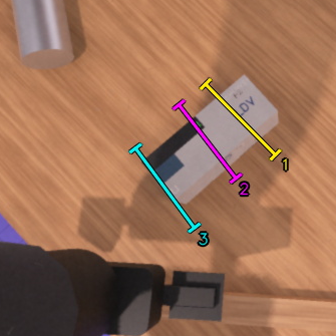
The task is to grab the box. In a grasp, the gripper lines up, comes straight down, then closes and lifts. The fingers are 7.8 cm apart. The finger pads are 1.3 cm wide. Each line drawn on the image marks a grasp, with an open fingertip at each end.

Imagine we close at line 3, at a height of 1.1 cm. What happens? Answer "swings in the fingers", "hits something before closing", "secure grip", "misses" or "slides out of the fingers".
secure grip
